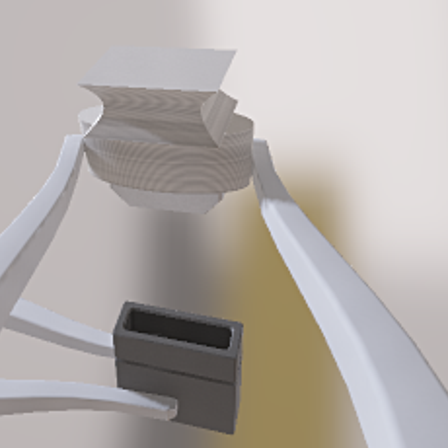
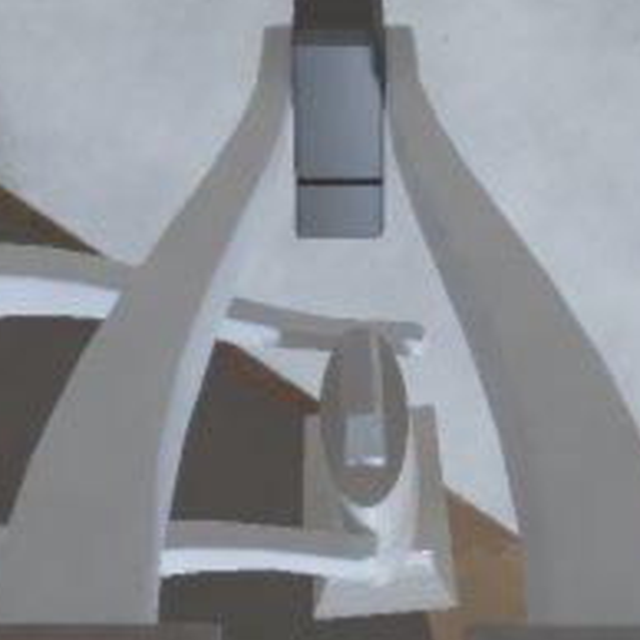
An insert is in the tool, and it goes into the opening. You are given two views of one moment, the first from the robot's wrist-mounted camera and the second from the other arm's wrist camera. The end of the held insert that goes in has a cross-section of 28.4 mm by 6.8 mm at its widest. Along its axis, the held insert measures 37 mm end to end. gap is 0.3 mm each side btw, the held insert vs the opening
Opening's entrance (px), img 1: (177, 327)
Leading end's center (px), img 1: (169, 204)
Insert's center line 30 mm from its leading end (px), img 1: (161, 95)
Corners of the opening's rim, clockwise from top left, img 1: (130, 308), (232, 327), (228, 349), (123, 328)
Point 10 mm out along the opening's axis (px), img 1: (177, 301)
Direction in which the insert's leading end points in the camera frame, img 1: [0.08, 0.92, 0.38]
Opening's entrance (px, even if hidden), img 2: (339, 166)
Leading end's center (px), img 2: (358, 370)
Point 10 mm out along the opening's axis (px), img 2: (339, 218)
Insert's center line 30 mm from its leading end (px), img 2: (376, 503)
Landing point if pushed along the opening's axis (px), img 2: (358, 174)
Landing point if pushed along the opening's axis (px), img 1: (172, 318)
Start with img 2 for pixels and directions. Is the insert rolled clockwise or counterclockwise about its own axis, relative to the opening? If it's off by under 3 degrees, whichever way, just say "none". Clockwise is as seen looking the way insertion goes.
none
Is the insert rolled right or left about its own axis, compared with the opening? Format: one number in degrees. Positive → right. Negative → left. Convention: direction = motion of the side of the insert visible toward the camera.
+1
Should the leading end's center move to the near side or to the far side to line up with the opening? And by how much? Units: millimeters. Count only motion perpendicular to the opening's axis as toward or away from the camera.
Far side, 2 mm
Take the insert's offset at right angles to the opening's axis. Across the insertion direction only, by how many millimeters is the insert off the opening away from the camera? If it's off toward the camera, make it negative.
-2 mm
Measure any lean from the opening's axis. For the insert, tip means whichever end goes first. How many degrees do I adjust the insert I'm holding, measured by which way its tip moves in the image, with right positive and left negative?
6°
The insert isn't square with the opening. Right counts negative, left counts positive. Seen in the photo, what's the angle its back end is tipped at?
-6°
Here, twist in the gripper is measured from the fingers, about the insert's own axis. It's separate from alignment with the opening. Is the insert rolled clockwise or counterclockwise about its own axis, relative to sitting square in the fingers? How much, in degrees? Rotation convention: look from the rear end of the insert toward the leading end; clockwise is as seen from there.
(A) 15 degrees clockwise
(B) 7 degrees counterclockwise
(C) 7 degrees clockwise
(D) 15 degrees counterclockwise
A
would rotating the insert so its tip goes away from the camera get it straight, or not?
no
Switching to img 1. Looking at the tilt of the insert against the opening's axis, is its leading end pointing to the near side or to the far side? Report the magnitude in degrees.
Near side, 7 degrees
